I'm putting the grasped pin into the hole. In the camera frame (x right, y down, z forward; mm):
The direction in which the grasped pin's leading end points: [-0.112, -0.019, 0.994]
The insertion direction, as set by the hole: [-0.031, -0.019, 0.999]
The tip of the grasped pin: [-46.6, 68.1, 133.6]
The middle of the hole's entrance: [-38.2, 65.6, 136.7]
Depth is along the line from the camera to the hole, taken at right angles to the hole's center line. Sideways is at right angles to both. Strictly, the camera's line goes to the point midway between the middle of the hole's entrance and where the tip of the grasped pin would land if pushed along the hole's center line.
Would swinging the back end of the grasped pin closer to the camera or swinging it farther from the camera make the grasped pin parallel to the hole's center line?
Farther
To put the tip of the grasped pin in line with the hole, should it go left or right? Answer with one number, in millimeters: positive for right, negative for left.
6
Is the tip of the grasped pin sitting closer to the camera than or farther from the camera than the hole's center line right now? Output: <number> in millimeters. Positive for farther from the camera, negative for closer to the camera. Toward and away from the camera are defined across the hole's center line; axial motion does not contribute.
6
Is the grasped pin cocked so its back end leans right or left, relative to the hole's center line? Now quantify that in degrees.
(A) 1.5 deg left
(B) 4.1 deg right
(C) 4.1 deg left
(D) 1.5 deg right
B
